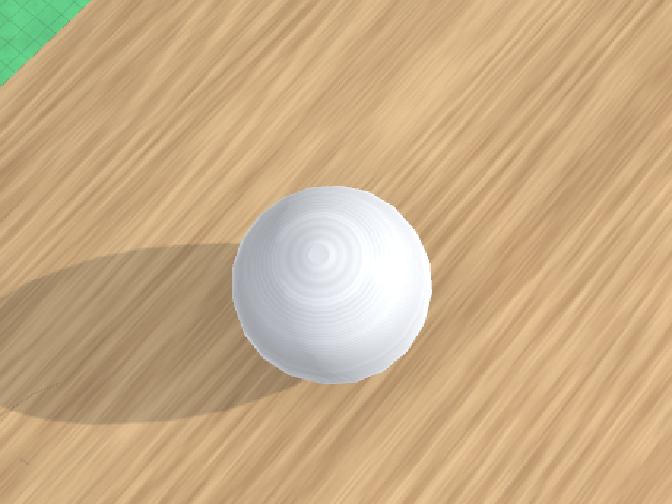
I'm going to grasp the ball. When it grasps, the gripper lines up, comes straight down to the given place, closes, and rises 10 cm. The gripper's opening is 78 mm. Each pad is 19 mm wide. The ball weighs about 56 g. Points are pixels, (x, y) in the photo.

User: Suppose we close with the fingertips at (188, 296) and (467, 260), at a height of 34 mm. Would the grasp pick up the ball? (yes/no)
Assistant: yes
